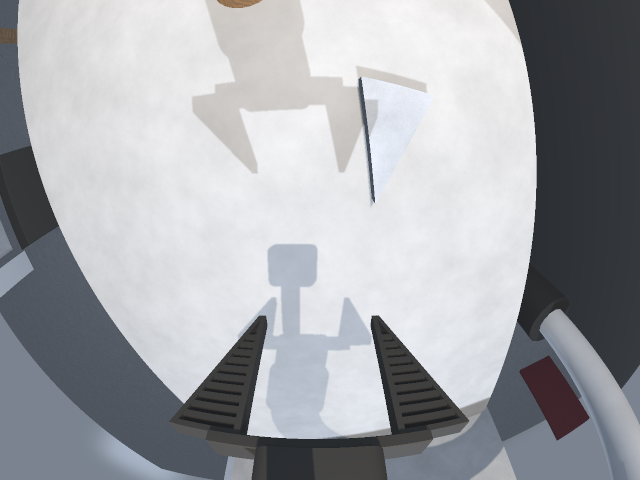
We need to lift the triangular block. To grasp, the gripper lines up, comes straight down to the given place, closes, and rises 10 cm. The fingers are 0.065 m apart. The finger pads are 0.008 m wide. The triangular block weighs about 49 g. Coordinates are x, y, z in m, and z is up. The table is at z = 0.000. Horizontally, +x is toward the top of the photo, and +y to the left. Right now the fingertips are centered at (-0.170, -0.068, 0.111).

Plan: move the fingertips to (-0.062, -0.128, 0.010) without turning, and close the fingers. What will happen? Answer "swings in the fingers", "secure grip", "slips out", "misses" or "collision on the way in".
secure grip

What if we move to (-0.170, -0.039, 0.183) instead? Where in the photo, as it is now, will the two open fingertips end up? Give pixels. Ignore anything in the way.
(184, 414) and (325, 428)

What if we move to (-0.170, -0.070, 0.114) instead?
(268, 323) and (374, 323)
